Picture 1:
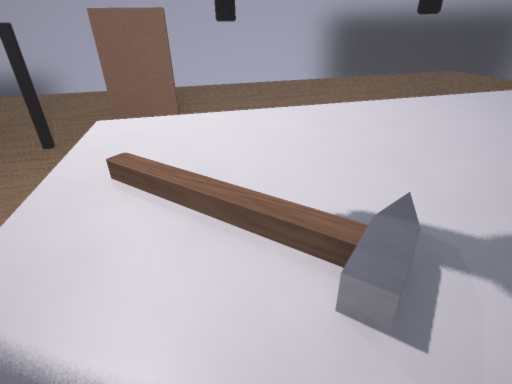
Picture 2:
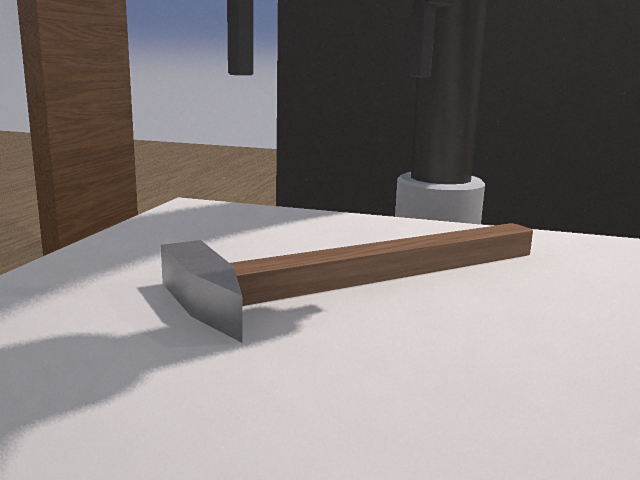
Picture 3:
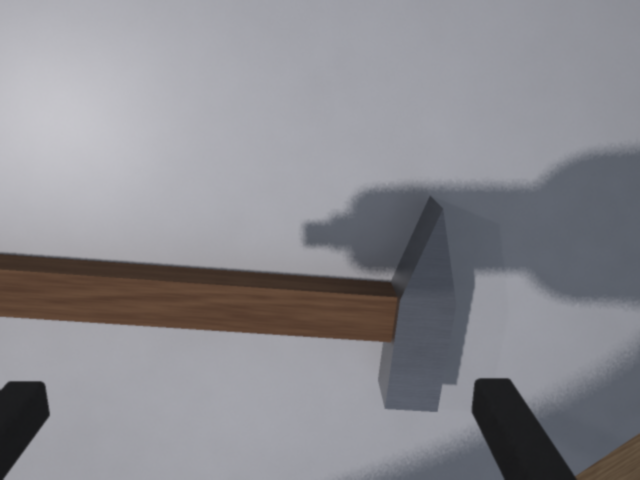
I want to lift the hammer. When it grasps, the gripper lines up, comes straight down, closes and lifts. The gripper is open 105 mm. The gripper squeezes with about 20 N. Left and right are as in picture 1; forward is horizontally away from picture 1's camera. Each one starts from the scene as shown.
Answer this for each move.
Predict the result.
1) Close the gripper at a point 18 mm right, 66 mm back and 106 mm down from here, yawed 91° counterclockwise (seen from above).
It slips out as the fingers close.
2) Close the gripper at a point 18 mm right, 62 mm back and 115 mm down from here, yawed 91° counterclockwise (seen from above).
It's held firmly, and lifts cleanly.
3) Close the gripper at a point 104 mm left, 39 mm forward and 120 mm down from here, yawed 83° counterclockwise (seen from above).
It swings in the fingers, since they grip too far from its center of mass.
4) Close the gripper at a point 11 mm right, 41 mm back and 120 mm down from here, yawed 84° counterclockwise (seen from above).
It's held firmly, and lifts cleanly.
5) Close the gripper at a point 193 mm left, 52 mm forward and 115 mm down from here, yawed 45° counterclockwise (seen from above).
A finger hits the hammer on the way in.
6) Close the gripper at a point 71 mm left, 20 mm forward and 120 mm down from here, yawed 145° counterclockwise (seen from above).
It swings in the fingers, since they grip too far from its center of mass.
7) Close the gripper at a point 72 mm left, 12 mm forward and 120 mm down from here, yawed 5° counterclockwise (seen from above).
A finger hits the hammer on the way in.
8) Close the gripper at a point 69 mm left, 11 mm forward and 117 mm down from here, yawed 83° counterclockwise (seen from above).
It swings in the fingers, since they grip too far from its center of mass.
